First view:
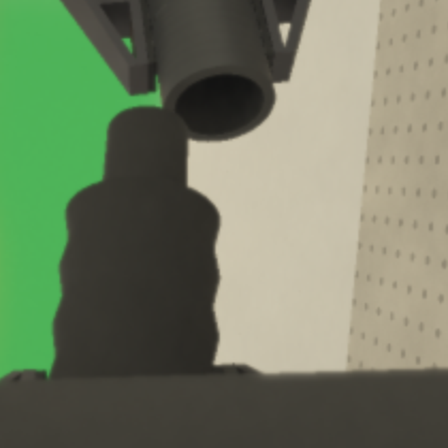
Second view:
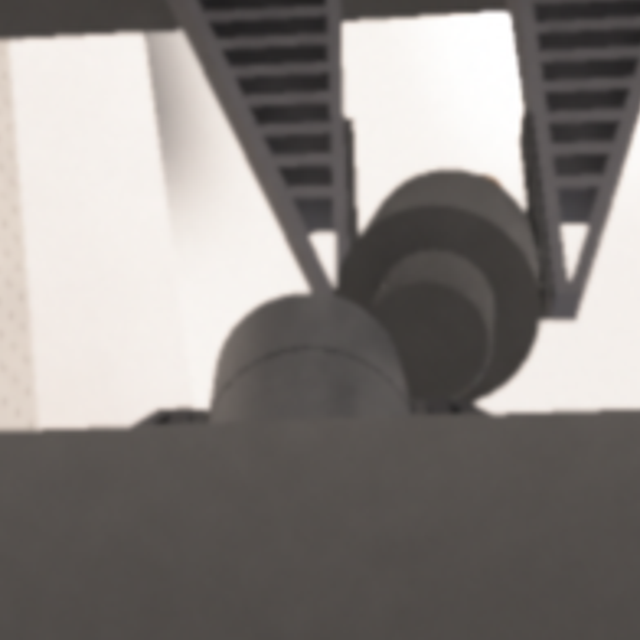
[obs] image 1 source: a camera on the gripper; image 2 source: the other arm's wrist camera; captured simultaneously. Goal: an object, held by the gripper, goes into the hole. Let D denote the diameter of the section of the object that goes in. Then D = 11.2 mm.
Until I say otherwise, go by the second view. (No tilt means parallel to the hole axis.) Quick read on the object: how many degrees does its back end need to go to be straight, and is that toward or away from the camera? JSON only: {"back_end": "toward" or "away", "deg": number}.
{"back_end": "toward", "deg": 5}
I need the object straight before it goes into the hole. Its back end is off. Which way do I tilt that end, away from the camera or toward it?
Toward the camera.
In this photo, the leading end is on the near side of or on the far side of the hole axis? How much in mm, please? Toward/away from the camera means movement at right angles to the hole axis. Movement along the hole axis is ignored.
0 mm
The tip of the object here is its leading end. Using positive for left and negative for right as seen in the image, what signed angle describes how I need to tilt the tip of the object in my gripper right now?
-8°
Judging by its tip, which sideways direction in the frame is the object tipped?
Left
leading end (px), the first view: (148, 129)
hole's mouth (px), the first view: (219, 105)
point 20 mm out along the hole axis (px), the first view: (241, 219)
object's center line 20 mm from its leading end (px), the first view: (139, 255)
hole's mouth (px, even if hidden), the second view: (307, 382)
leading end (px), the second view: (426, 341)
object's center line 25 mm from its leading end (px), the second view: (440, 287)
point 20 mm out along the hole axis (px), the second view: (304, 317)
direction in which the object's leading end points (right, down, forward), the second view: [-0.23, 0.09, -0.97]
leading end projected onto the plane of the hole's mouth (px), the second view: (432, 358)
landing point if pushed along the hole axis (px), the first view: (144, 103)
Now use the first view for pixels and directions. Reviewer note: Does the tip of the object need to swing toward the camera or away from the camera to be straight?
The tip needs to swing 3° away from the camera.
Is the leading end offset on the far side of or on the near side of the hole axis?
near side
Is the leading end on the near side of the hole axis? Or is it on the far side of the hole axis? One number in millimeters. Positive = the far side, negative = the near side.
-3
